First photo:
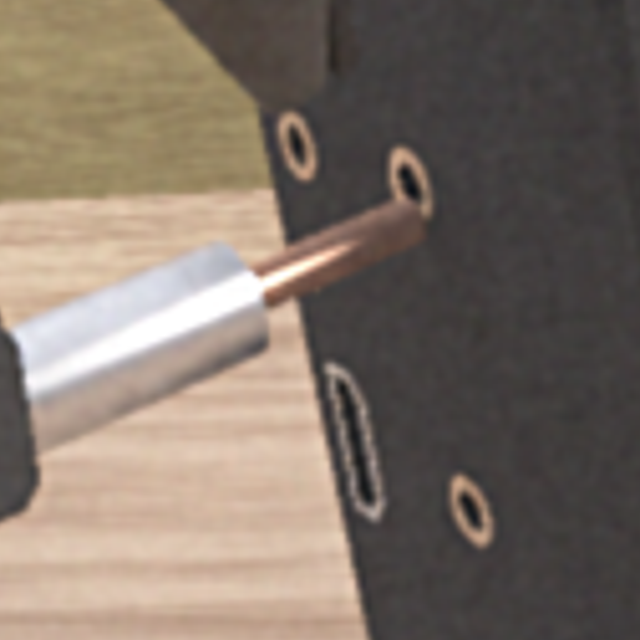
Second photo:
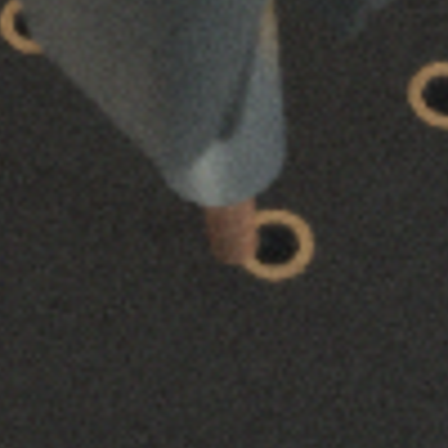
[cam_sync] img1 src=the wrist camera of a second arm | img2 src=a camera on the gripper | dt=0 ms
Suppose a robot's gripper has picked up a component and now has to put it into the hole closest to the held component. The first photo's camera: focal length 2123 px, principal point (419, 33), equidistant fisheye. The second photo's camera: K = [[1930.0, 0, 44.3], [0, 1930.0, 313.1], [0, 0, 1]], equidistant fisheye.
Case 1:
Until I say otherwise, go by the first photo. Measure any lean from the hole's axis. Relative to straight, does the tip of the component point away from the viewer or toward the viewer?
away
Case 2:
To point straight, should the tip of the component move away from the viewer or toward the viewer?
toward
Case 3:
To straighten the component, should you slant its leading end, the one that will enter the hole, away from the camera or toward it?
toward
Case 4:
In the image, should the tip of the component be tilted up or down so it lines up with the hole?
down
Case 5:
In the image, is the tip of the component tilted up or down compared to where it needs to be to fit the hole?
up
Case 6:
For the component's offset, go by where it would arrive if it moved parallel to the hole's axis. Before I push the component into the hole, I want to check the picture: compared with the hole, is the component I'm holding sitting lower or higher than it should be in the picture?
lower
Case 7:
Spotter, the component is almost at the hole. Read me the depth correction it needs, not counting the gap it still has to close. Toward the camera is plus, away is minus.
-2.5 mm
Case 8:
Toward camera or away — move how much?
2.5 mm away from the camera.
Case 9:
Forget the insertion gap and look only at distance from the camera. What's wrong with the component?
Too close to the camera.
